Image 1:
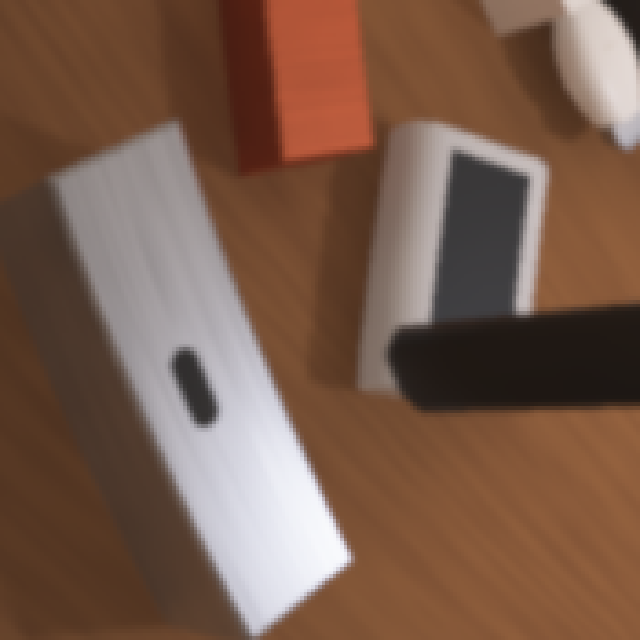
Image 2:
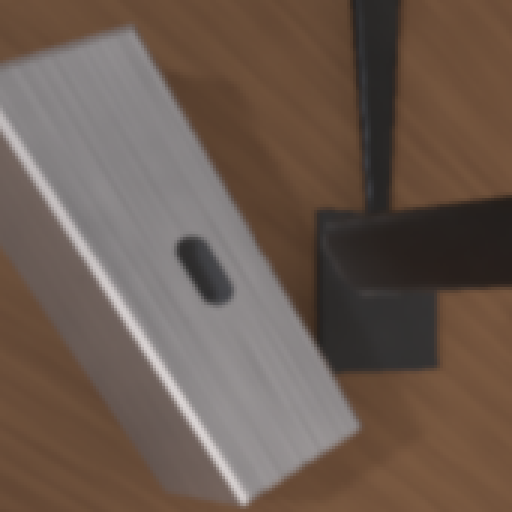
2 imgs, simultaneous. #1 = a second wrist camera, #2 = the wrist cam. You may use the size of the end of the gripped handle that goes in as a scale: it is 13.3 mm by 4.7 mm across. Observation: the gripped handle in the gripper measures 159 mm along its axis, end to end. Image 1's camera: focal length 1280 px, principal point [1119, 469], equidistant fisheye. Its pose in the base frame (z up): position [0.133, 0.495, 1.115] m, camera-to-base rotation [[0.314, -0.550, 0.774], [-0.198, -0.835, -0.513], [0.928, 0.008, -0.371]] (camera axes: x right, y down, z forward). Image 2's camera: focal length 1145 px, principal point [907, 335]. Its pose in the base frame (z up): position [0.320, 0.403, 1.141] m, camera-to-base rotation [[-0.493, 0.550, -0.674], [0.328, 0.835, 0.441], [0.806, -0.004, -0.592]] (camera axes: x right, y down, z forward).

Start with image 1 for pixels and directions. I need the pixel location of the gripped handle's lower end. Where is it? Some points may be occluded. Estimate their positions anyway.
[398, 371]
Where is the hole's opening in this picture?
[195, 387]
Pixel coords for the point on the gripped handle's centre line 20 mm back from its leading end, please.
[484, 365]
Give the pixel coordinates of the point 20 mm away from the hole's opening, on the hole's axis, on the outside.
[246, 383]
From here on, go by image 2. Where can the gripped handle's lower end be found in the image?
[340, 258]
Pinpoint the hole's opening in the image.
[204, 271]
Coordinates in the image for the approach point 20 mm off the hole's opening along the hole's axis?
[252, 266]
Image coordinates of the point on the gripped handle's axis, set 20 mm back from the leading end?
[408, 252]
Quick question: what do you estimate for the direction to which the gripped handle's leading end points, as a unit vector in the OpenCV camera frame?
[-0.80, 0.01, 0.59]
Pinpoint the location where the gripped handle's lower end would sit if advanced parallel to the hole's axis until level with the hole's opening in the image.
[180, 272]
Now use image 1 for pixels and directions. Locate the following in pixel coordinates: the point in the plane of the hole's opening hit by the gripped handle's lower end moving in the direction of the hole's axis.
[214, 386]
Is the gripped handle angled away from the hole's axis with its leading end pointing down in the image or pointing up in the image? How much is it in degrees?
0°
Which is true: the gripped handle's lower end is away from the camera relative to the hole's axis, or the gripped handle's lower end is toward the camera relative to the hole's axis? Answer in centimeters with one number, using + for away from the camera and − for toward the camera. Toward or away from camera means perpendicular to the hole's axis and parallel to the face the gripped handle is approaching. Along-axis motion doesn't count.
0.42
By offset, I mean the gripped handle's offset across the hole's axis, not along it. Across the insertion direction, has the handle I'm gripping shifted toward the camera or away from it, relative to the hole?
It has shifted away from the camera.
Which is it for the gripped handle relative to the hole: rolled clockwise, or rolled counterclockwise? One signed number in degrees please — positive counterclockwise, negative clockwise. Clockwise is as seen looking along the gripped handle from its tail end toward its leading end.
0
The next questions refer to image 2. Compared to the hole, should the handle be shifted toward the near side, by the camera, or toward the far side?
Toward the far side, 4.2 mm.
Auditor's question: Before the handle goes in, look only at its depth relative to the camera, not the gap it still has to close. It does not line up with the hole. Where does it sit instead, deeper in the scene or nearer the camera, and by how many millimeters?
Nearer the camera, 4.2 mm
